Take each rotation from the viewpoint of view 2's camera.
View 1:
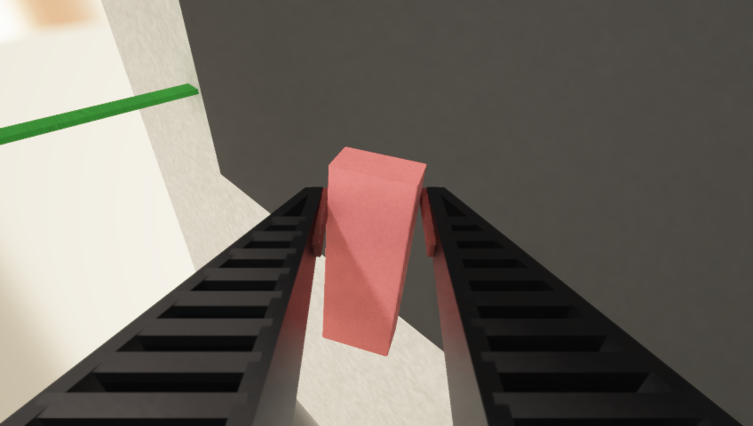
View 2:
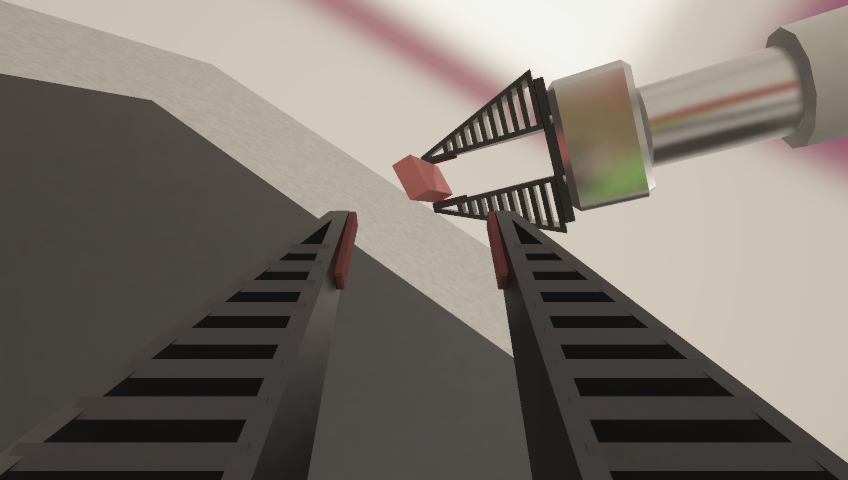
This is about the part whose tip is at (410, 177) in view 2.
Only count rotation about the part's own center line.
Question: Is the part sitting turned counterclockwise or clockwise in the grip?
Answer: Counterclockwise
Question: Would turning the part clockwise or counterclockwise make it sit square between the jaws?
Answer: Clockwise
